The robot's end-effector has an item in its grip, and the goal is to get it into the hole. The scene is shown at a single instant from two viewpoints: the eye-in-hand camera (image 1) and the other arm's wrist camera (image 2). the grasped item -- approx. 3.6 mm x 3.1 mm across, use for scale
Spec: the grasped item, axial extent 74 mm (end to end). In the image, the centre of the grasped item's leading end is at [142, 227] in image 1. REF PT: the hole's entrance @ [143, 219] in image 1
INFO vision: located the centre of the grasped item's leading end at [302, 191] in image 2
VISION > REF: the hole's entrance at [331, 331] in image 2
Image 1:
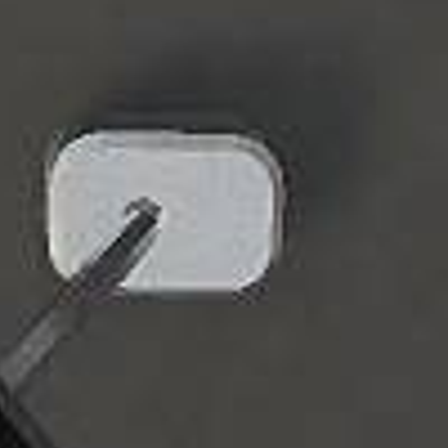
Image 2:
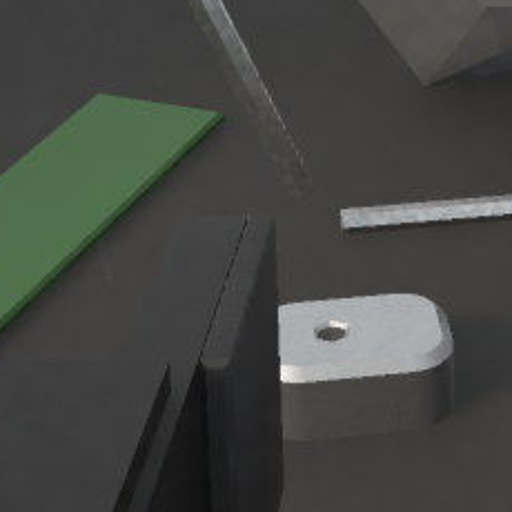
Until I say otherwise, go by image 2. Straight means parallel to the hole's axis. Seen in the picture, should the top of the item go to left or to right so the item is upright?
right

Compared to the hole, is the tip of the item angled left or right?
Right.

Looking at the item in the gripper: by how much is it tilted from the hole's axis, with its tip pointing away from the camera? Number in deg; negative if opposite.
1

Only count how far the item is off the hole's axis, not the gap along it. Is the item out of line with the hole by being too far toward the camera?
No

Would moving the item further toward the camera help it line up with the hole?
Yes

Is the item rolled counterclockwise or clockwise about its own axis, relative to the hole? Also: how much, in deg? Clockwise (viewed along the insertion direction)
Hard to tell from this view: somewhere between 5° clockwise and 26° counterclockwise. A closer look or another angle would help.

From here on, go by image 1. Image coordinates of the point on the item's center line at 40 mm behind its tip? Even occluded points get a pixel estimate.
[14, 374]

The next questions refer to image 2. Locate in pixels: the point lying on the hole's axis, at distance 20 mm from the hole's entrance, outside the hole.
[322, 187]

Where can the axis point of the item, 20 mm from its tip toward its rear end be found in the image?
[231, 53]

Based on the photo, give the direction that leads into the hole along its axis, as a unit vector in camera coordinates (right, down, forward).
[0.02, 0.86, 0.50]

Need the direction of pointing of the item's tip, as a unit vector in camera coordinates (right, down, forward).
[0.36, 0.78, 0.51]

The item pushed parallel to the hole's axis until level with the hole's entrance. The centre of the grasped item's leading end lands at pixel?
[311, 313]

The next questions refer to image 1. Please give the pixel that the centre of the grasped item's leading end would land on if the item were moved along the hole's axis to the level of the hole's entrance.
[123, 174]

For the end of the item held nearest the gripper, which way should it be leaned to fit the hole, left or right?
right

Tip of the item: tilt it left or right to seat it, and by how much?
Left by 19°
